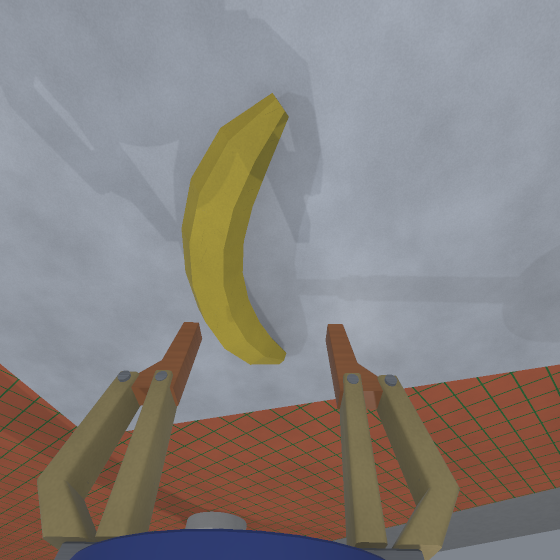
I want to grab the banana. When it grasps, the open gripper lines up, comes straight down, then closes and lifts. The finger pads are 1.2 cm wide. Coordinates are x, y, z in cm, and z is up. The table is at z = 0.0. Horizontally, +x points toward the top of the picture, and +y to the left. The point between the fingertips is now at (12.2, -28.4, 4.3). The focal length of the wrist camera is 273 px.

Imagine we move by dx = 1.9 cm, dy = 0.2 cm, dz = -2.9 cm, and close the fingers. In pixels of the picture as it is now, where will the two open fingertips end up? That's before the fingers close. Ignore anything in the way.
(205, 271) and (319, 272)

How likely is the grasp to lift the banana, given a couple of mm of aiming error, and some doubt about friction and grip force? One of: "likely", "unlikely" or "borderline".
unlikely

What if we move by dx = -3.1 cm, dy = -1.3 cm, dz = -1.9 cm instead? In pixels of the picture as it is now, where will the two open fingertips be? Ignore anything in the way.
(236, 345) and (339, 347)

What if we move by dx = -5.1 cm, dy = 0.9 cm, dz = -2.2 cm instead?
(206, 363) and (302, 364)
